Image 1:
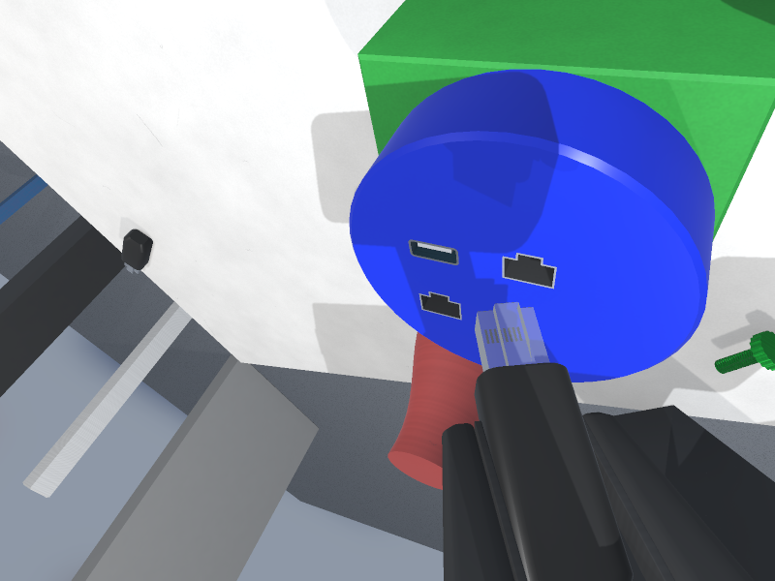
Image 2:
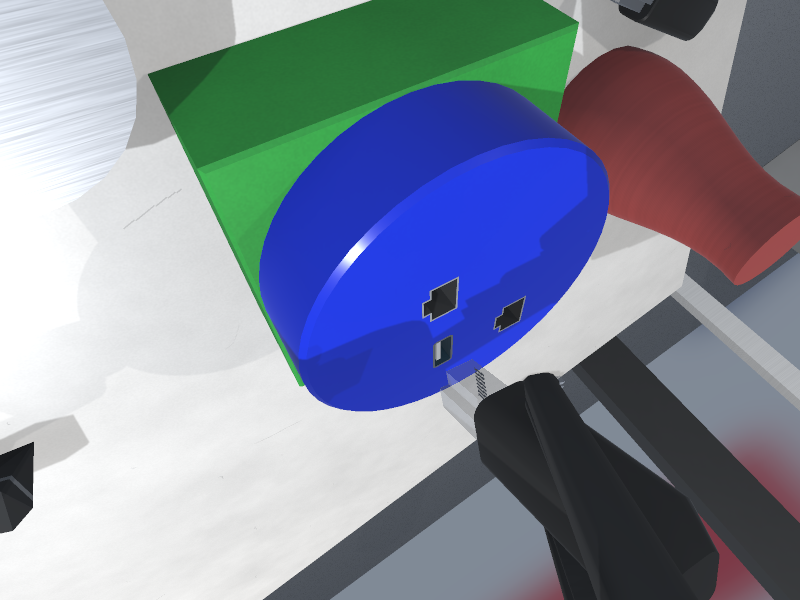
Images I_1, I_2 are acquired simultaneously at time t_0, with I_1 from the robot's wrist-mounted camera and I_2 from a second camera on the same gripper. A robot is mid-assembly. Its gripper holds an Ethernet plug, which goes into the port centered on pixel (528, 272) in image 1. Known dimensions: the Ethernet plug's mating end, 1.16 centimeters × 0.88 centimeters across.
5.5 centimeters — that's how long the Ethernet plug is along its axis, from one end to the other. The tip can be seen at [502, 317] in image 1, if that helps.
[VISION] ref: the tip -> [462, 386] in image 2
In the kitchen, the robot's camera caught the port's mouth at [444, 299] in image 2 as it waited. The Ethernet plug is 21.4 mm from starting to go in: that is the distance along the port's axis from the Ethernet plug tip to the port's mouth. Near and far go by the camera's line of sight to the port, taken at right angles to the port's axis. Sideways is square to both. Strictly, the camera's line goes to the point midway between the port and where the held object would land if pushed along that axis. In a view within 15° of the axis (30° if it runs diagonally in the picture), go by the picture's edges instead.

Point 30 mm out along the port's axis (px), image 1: [492, 373]
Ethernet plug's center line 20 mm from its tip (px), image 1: [524, 404]
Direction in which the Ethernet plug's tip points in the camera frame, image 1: [-0.06, -0.78, 0.62]
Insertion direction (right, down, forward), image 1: [0.41, -0.74, 0.53]
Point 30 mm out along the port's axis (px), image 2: [520, 397]
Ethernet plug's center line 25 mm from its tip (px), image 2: [538, 452]
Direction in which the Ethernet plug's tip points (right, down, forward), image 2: [-0.44, -0.33, 0.84]
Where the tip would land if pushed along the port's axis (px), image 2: [412, 316]
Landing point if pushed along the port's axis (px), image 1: [529, 247]

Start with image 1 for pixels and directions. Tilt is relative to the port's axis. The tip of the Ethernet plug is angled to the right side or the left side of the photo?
It is angled to the left side.

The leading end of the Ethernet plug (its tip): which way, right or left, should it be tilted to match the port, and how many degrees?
Right, 28°

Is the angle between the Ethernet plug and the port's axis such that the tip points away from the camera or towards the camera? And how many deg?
Away, 4°

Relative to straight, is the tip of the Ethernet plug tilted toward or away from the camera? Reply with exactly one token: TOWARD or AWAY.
AWAY

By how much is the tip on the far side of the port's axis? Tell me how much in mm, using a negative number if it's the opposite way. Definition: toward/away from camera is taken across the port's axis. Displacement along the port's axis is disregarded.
-8.7

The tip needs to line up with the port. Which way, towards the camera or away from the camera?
Away

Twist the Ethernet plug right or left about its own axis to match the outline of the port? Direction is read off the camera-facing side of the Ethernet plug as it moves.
Left

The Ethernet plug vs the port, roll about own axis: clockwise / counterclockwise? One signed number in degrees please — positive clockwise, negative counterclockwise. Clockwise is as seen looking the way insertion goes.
6
